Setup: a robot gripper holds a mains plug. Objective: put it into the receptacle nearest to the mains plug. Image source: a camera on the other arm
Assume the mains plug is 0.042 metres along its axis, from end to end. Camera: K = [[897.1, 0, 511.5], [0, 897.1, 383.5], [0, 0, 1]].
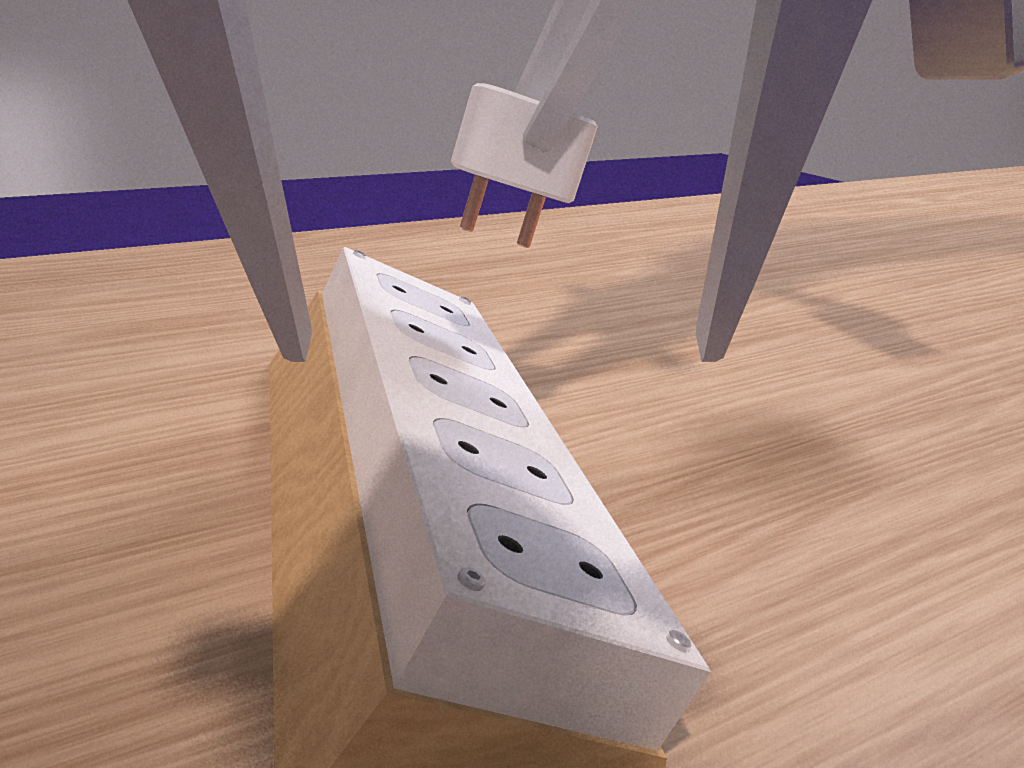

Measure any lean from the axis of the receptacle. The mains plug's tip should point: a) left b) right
a
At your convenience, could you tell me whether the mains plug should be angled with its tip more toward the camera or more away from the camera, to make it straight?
Away
